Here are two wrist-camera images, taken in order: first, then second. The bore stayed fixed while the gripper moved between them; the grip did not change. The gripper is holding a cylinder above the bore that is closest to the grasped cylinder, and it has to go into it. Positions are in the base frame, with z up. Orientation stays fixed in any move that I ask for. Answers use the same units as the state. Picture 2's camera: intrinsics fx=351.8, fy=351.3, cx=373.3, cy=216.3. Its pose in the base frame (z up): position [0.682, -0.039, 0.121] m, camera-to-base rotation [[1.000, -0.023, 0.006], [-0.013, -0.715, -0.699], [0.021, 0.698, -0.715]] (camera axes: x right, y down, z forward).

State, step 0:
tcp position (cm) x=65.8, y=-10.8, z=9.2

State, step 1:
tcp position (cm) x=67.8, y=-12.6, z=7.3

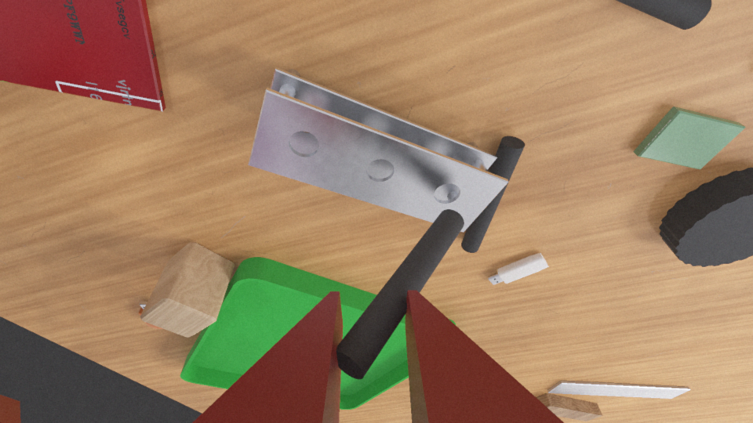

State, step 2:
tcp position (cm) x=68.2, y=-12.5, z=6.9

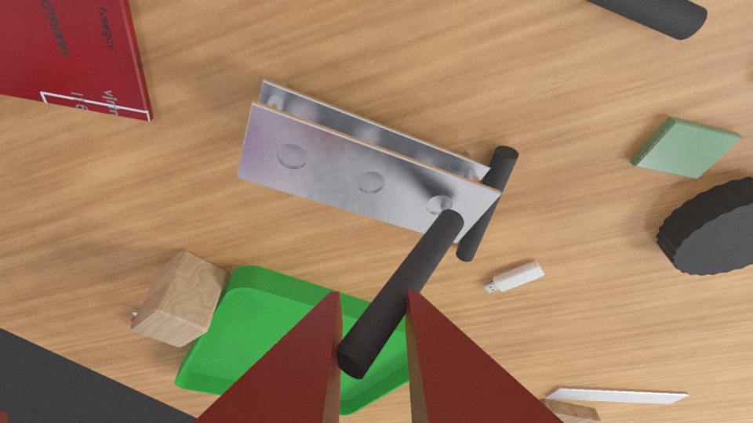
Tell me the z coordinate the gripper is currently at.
6.9
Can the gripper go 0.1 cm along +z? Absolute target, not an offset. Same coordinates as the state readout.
x=68.2, y=-12.5, z=7.0
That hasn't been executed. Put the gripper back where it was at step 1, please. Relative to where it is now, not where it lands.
x=-0.4, y=-0.1, z=0.4
